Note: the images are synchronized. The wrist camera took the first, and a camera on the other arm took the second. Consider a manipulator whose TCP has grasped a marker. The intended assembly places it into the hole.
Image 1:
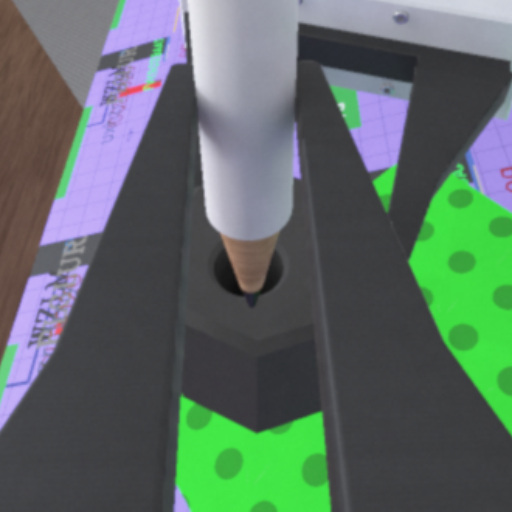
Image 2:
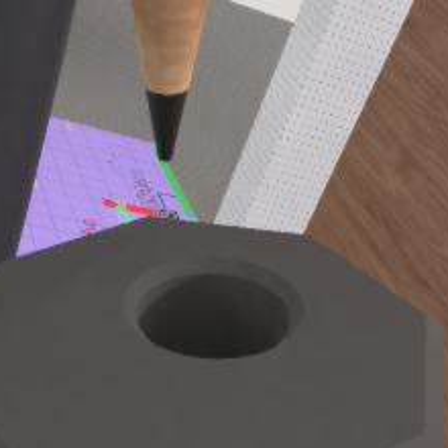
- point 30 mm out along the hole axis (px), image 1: (247,167)
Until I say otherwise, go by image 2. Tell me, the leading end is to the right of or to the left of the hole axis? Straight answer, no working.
left
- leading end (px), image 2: (165,158)
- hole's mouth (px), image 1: (248,263)
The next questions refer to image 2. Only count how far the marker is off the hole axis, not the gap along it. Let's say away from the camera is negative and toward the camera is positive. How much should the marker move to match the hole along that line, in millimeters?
+14.4 mm
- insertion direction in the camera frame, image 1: [0.00, 0.77, 0.64]
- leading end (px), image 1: (252,304)
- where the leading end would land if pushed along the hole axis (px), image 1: (252,326)
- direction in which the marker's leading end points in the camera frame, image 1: [0.01, 0.77, 0.64]
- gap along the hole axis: 7.7 mm
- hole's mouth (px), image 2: (213,304)
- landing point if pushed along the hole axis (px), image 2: (164,228)
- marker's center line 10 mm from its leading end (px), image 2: (167,54)
